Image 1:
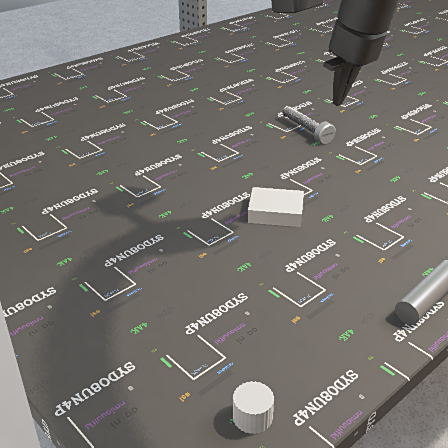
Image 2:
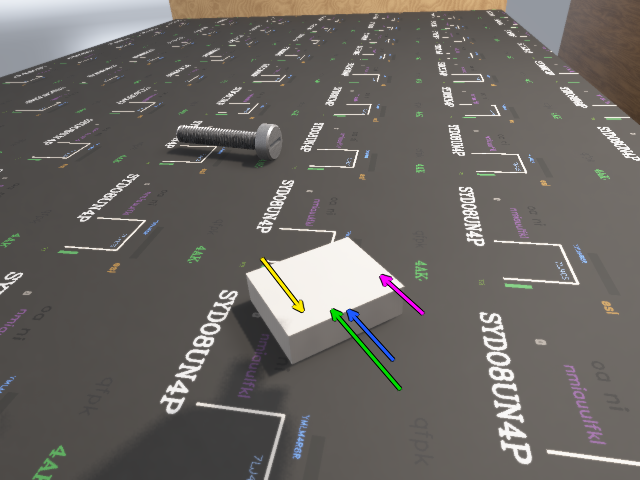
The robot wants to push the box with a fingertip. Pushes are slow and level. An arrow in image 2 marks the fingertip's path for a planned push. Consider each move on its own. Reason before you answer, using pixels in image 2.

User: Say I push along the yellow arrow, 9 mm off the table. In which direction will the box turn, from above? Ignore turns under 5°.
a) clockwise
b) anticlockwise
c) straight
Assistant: Center of mass: [323, 293]
Path: [262, 259] to [302, 310]
Looking along the push, its line passes 17 mm right of the center of mass.
Pushing on the right turns it counterclockwise.
Answer: b

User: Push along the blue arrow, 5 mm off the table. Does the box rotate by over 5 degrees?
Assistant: Center of mass: [323, 293]
Path: [392, 359] to [348, 311]
Looking along the push, its line passes 8 mm right of the center of mass.
Pushing on the right turns it counterclockwise.
Answer: Yes
